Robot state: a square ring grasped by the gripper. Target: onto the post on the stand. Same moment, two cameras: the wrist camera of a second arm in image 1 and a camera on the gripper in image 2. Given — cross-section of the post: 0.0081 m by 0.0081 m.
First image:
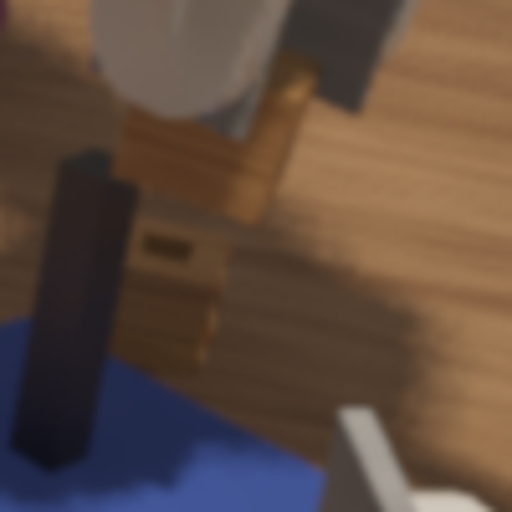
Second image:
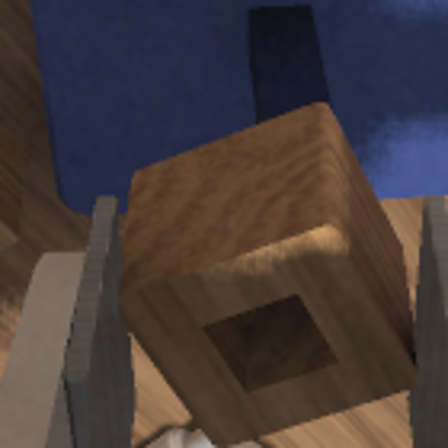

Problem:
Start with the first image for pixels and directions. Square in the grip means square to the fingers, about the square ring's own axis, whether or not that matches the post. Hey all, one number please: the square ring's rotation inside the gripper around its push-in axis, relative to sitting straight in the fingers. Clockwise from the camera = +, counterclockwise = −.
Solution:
-24.6°
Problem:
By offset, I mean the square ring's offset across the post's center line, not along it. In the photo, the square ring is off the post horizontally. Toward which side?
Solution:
The right side
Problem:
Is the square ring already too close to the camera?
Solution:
Yes
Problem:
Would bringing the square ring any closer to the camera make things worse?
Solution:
Yes
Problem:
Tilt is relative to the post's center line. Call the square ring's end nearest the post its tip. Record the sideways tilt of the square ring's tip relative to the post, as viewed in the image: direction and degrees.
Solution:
Left, 5.5°
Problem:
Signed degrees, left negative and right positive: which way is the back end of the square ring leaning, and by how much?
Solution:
+5.5°
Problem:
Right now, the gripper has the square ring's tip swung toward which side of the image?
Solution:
Left
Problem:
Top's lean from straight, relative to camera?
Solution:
2.0° away from the camera.
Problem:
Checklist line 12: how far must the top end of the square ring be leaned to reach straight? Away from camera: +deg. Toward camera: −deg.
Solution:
-2.0°
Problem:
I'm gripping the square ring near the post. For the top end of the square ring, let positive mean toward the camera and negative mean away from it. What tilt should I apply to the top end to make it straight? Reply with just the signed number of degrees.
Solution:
2.0
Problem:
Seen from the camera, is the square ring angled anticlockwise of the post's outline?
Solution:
Yes
